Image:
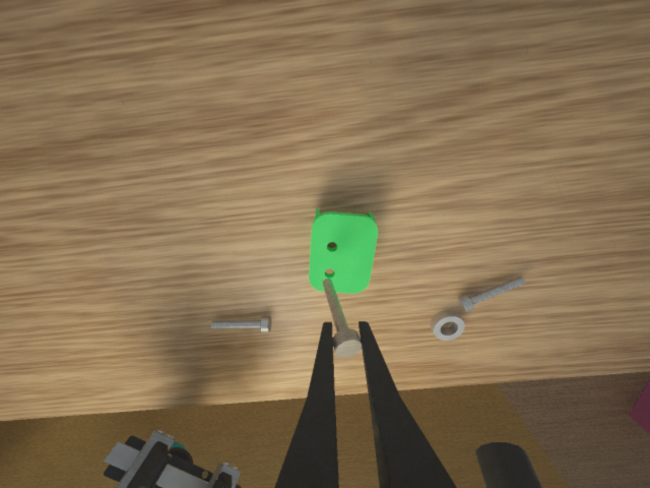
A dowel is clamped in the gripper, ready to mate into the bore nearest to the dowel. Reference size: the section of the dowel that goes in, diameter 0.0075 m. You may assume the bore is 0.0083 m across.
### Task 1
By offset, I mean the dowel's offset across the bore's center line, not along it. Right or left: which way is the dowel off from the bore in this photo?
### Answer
It's off to the left.
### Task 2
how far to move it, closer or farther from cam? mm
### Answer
farther, 3.7 mm
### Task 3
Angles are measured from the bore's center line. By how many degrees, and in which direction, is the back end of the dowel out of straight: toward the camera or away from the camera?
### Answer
9°, away from the camera
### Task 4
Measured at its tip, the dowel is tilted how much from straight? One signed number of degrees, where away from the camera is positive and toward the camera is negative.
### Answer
-9°
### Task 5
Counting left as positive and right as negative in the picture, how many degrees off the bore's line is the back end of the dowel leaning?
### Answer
-11°
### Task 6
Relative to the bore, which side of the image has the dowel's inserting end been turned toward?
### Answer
Left
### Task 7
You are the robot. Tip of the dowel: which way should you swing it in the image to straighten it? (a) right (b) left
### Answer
a
